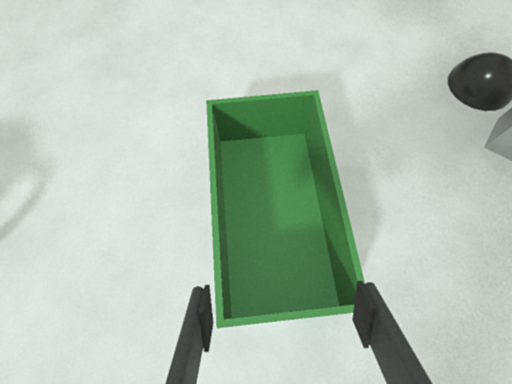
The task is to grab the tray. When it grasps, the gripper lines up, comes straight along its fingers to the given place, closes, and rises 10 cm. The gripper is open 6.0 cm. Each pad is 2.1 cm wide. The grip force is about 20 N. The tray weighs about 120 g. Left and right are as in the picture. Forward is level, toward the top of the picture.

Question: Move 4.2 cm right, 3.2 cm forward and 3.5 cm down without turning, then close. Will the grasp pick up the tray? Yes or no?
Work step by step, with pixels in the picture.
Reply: Open fingertips: (297, 245) and (401, 243)
Their height above the table: 5.6 cm
Way in: clear.
The fingers overlap it by 0.4 cm from their tips.
Width at the pads: 0.4 cm
Once gripped, the pads press on it head-on.
Weight: about 120 g
Center of mass: (273, 206)
The pads can hold that.
Answer: Yes

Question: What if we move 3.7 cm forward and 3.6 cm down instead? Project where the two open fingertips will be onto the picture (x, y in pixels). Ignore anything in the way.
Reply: (225, 238) and (327, 236)

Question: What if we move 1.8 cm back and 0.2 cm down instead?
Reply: (210, 352) and (358, 348)
